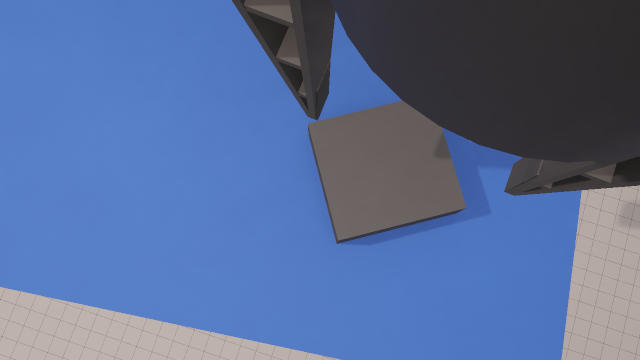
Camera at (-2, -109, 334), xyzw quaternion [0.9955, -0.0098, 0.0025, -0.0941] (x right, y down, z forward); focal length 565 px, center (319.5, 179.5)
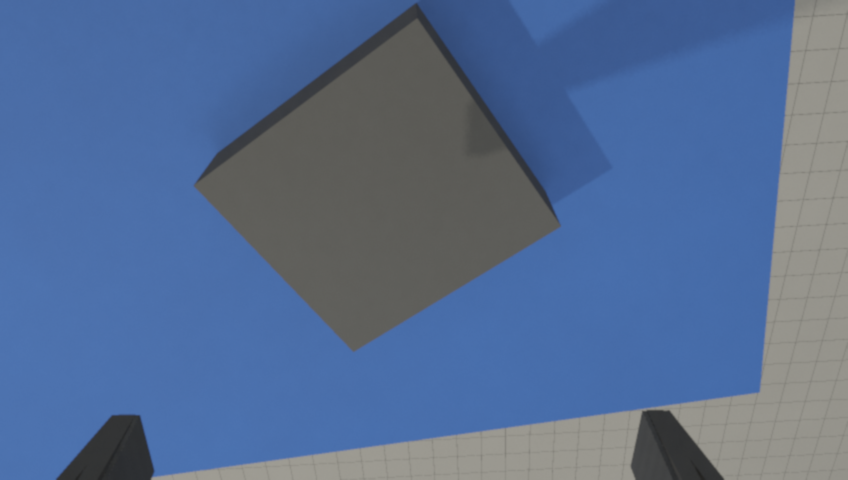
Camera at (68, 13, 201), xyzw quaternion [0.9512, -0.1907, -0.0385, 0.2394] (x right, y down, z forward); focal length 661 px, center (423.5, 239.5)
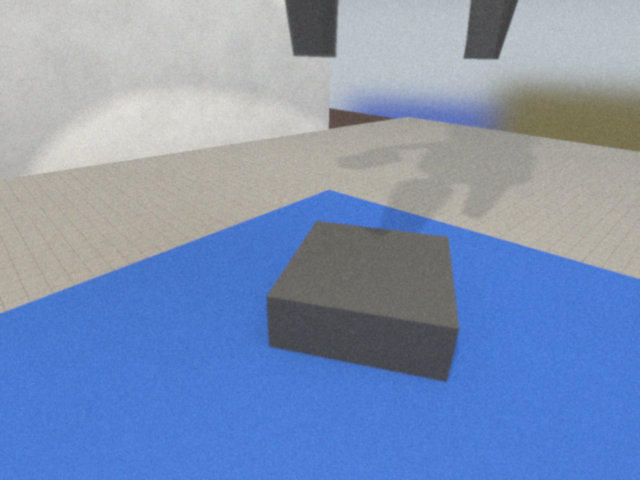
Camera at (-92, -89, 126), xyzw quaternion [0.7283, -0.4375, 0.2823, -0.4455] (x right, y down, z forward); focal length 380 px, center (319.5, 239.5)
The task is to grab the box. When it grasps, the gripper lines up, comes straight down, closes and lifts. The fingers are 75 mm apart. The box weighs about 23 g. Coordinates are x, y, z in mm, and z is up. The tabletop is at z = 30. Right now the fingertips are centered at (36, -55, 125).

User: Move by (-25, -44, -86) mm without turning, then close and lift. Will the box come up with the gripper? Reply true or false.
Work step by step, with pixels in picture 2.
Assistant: Open fingertips: (260, 356) and (507, 355)
Their height above the table: 10 mm
Way in: clear.
Between the pads: nothing. They close 5 mm to the side of it.
Answer: false

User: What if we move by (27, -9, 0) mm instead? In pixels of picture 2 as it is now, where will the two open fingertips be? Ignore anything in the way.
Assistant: (332, 430) and (820, 425)
